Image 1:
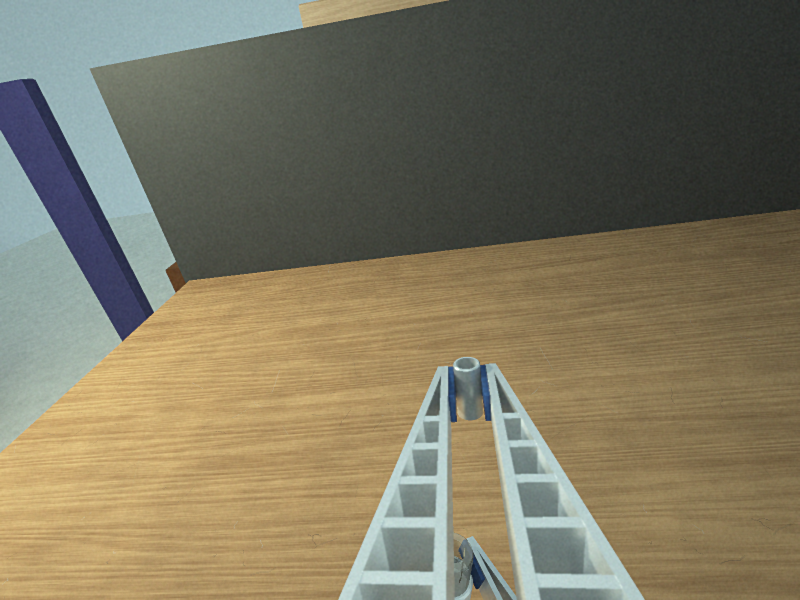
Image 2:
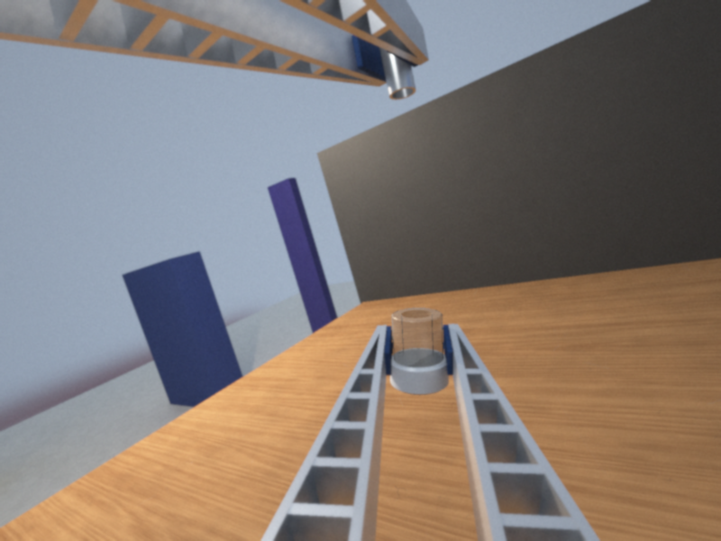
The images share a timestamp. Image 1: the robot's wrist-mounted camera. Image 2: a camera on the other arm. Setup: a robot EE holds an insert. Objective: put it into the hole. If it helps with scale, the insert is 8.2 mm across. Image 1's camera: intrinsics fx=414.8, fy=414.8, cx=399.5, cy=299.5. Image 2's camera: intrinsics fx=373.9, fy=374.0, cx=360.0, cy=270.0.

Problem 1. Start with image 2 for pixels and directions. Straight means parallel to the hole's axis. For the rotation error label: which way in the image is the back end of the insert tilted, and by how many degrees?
Left, 9°
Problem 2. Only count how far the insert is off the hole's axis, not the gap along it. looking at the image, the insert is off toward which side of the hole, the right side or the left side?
the left side
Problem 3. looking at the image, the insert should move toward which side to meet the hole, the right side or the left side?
the right side
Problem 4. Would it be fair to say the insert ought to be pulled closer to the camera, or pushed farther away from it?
pushed
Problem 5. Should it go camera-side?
No.
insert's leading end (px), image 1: (470, 412)
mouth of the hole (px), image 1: (452, 550)
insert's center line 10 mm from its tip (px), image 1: (468, 385)
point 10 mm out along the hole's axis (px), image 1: (454, 532)
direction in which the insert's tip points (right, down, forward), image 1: [0.13, 0.92, 0.38]
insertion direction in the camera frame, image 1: [-0.04, 0.92, 0.39]
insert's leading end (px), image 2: (402, 93)
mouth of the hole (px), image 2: (416, 313)
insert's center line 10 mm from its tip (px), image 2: (396, 60)
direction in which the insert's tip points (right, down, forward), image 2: [0.20, 0.98, 0.04]
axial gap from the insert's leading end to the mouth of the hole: 68.5 mm
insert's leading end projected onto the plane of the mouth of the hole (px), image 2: (412, 315)
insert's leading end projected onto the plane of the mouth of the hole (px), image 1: (451, 556)
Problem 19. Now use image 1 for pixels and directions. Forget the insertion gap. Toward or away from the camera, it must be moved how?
Away from the camera
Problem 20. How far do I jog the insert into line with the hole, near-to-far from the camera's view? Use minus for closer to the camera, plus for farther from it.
+2.4 mm
